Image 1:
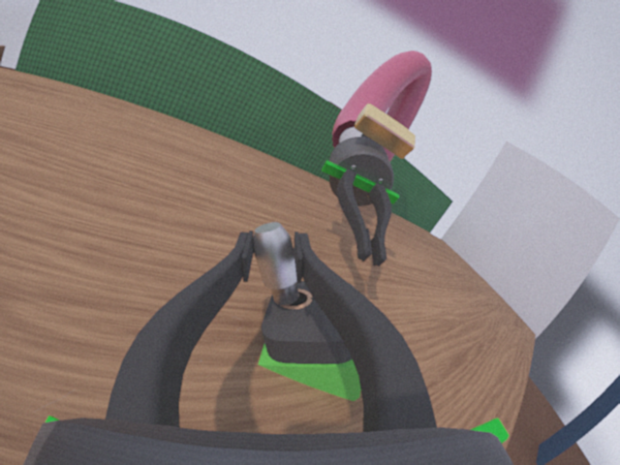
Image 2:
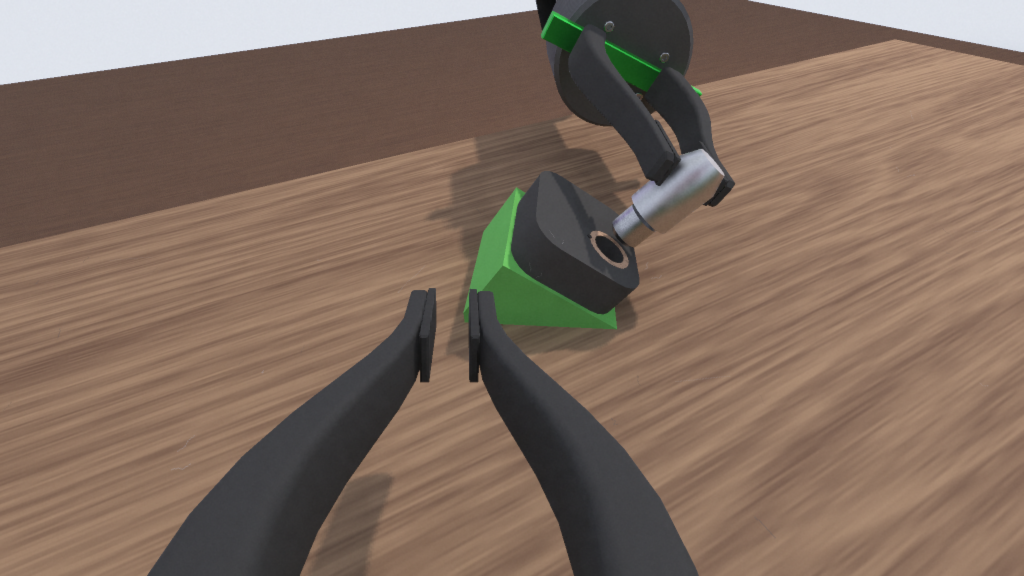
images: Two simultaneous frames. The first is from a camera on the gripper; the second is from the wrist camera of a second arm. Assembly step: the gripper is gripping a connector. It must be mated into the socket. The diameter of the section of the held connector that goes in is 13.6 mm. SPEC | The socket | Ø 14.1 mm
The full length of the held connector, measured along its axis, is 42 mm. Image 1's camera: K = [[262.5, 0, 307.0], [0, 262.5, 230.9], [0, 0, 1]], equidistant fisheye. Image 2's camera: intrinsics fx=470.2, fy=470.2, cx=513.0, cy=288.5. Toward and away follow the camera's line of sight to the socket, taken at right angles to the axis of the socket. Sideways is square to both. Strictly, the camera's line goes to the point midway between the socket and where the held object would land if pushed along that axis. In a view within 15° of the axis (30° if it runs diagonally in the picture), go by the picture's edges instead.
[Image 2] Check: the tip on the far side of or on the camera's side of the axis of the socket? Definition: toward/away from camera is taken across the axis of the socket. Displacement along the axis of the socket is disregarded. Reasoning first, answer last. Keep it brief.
Image 2: tip at (620, 236), socket at (609, 249)
Image 1: tip at (287, 300), socket at (295, 298)
Let g be the gap along the axis, d the offset away from image 2's camera, and s the offset downward in image 2
s ≈ -0.3 mm
In image 2 it looks 6.5 mm out along the axis: 0.91 g + 0.42 d = 6.5
In image 1 it looks -0.3 mm out along the axis: 0.81 g - 0.46 d + 0.36 s = -0.3
Solving: g = 3.8 mm, d = 7.2 mm
=> Far side
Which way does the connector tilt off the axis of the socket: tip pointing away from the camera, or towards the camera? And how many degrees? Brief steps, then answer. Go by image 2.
Tip at (620, 236)
30 mm back along its center line: (683, 185)
If it were straight, that would be at (677, 180)
The difference has a component of 1.6 px away from the camera
At about 0.72 px/mm, that's 1.6 / 0.72 = 2.2 mm
Its rear end leans asin(2.2 / 30) = 4° that way, so its tip points towards the camera
=> Towards, 4°
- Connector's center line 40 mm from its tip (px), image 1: (268, 231)
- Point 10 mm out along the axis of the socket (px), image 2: (627, 231)
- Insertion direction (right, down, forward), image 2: [-0.54, 0.60, 0.59]
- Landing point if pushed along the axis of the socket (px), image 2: (614, 243)
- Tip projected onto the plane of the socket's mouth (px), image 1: (288, 305)
